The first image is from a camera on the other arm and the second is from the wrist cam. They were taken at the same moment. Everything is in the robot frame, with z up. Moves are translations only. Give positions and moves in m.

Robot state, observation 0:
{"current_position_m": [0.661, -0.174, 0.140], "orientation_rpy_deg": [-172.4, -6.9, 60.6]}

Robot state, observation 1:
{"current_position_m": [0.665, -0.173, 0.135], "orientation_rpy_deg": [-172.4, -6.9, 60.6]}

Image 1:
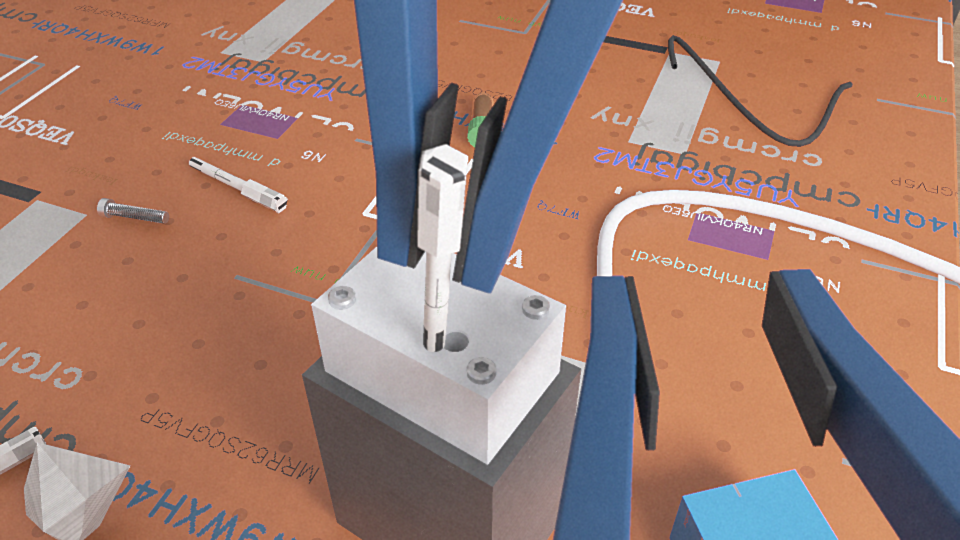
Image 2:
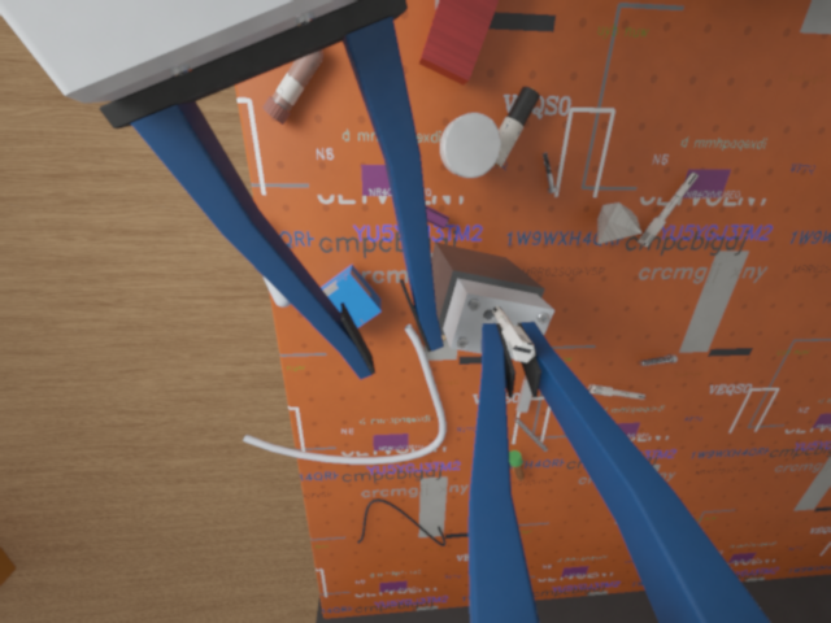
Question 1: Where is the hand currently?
[0.665, -0.173, 0.135]
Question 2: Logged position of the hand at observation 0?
[0.661, -0.174, 0.140]
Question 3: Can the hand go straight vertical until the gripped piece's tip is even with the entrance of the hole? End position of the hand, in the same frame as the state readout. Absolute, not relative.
[0.665, -0.173, 0.134]
